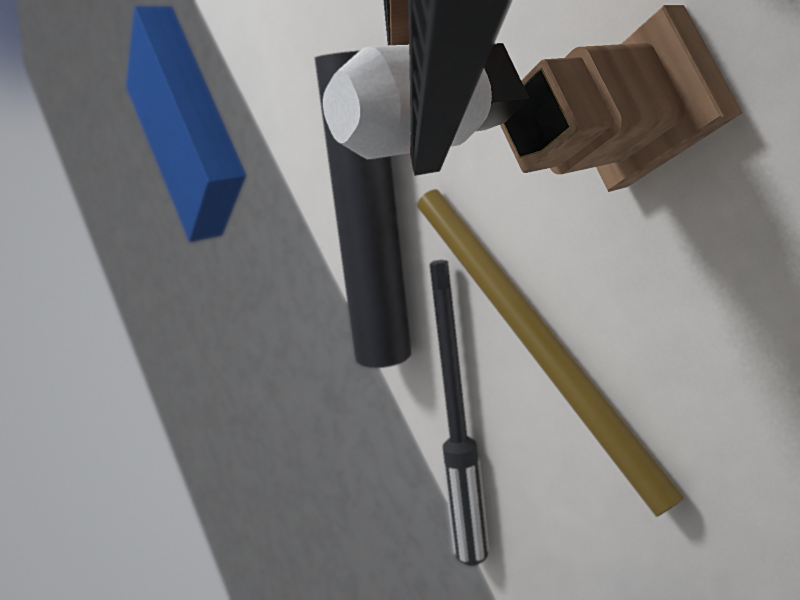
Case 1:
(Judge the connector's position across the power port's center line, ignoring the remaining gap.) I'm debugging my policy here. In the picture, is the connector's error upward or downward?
Upward
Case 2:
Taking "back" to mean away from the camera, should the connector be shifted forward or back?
forward
